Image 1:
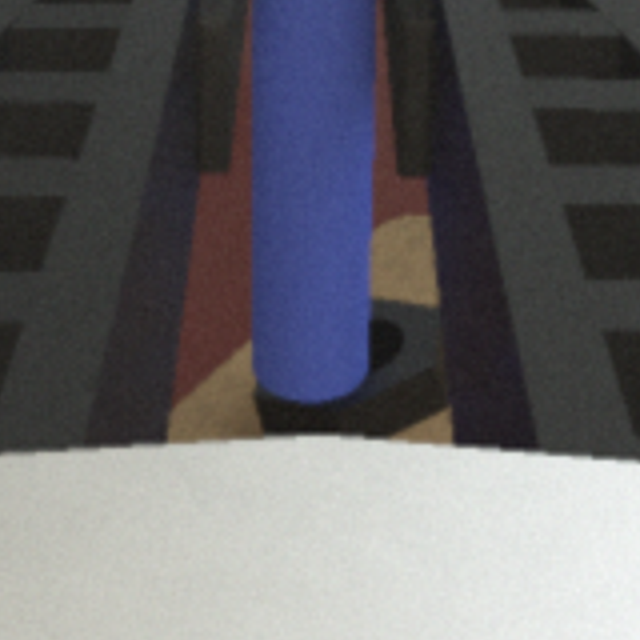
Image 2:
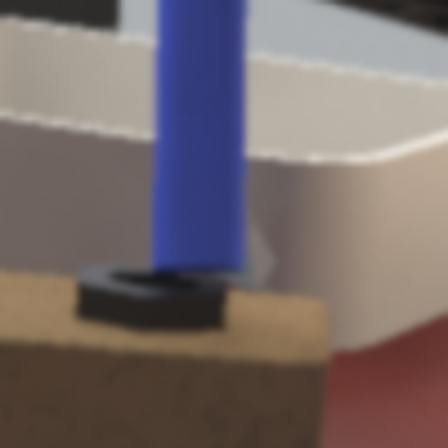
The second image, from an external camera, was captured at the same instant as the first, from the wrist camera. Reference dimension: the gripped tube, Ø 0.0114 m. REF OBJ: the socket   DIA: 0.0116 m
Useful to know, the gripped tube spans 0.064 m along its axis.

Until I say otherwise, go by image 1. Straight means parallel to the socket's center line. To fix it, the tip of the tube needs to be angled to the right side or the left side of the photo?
It needs to be angled to the right side.
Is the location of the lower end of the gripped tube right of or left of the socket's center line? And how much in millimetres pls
Left, 4.1 mm
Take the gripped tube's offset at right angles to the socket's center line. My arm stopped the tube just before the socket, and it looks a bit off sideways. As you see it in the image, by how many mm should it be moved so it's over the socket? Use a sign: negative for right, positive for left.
-4.1 mm
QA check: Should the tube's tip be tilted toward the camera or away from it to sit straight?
The tip should be tilted 9° toward the camera.
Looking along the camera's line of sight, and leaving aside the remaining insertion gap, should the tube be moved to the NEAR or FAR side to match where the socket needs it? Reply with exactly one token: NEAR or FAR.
FAR
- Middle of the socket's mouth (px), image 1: [348, 350]
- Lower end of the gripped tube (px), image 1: [310, 363]
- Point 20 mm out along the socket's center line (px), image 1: [298, 168]
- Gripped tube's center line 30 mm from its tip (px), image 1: [313, 86]
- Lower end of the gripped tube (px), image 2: [198, 270]
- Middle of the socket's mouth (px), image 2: [154, 279]
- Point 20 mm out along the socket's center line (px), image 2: [167, 122]
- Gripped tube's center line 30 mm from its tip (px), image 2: [201, 32]
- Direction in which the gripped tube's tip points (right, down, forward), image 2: [0.00, 0.99, -0.11]
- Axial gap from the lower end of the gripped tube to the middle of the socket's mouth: 1.8 mm
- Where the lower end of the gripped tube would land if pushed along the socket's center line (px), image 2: [196, 283]
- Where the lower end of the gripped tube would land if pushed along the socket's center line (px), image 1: [314, 379]
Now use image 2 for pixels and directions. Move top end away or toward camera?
toward
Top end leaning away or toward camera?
away
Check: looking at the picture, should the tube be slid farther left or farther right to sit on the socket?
Farther left
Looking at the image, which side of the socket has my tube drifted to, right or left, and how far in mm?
Right, 5.3 mm
